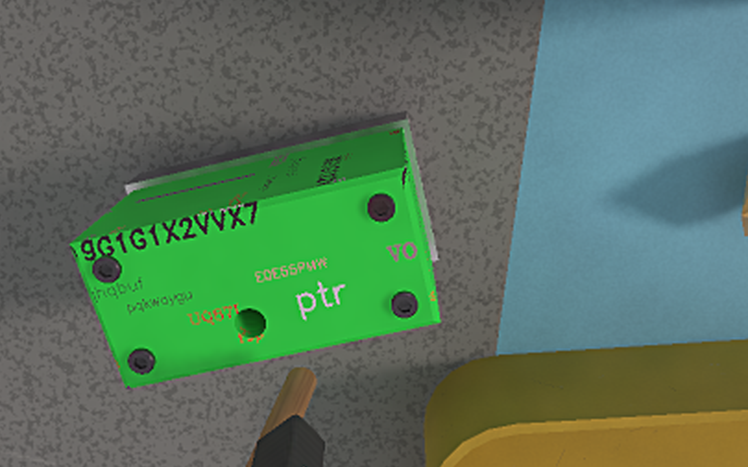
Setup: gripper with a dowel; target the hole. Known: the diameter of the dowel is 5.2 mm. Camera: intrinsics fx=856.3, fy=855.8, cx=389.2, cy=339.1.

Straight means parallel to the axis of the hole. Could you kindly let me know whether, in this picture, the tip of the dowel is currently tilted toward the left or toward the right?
The tip is tilted toward the right.
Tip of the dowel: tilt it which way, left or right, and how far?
5° to the left
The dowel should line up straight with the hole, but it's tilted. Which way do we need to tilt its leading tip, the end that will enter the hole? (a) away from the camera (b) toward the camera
a
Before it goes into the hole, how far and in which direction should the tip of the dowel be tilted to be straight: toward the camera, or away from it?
9° away from the camera
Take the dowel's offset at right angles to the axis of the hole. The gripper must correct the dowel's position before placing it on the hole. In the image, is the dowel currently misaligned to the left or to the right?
To the right
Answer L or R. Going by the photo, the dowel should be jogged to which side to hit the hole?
L
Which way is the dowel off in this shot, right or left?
It's off to the right.
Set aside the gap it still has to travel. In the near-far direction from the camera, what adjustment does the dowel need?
Move it nearer the camera.
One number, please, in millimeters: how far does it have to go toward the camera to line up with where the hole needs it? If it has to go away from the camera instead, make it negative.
+3 mm
